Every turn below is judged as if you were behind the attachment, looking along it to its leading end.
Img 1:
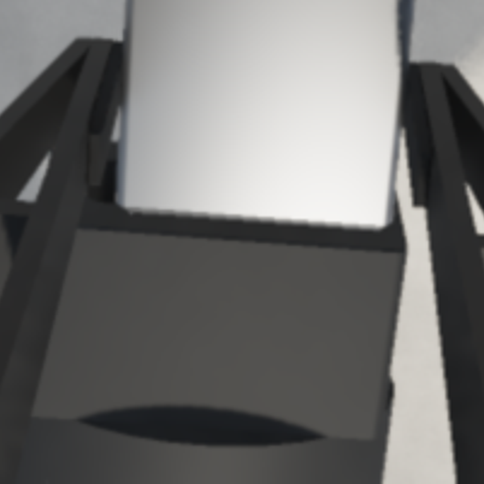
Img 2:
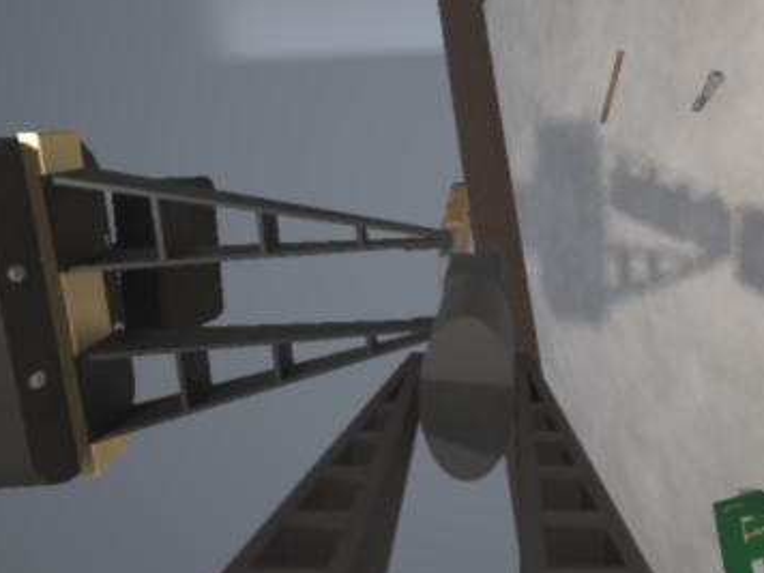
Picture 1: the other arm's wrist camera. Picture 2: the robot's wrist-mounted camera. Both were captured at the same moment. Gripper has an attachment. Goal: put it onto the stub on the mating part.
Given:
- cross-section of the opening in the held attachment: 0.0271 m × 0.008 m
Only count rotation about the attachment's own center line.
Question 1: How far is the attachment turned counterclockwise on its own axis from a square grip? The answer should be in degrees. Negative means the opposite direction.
0
